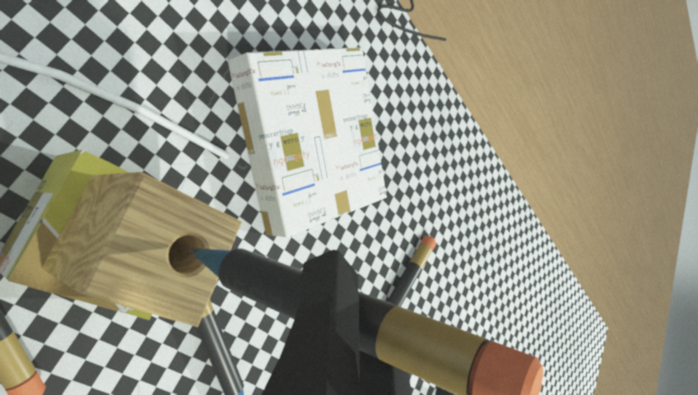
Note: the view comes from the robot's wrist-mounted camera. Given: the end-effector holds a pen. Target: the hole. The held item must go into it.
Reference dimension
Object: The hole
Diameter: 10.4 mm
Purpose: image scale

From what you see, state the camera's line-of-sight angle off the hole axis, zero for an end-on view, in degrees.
25
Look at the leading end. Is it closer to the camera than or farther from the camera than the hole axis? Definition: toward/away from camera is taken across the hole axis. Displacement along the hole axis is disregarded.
closer
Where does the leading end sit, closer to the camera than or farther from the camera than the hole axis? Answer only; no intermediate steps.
closer
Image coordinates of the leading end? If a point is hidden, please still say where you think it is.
(190, 249)
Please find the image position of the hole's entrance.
(188, 254)
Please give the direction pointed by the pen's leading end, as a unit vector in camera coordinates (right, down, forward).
[-0.79, -0.18, 0.58]
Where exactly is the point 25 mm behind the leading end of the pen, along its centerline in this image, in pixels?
(255, 276)
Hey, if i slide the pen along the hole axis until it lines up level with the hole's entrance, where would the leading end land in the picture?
(185, 248)
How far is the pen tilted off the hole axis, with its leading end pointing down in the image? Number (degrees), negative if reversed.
-6
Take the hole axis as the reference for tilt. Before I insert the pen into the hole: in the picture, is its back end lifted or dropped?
Dropped
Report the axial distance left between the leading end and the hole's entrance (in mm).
3
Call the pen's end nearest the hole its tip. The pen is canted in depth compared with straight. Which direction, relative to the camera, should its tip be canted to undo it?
Away from the camera
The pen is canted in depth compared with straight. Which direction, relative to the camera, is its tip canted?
Toward the camera
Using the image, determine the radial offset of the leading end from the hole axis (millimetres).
2
